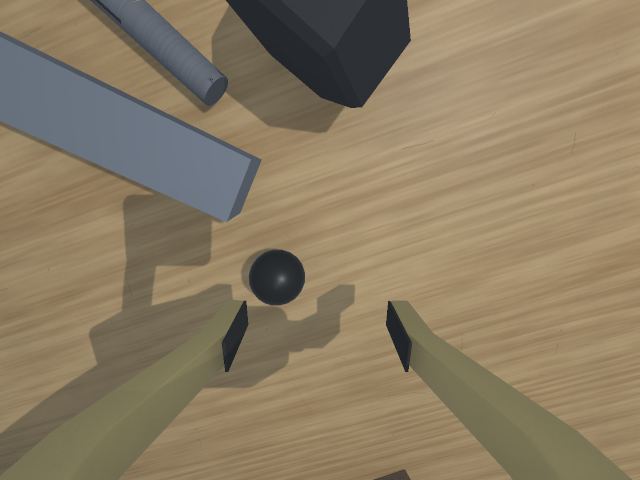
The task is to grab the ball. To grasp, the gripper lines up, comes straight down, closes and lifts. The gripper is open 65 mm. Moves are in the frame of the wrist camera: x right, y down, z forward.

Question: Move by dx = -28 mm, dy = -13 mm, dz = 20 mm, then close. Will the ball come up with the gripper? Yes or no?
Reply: Yes

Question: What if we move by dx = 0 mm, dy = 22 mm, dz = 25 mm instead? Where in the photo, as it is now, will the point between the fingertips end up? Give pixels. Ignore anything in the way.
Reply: (317, 338)

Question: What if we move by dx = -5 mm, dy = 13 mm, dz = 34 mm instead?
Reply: (308, 318)
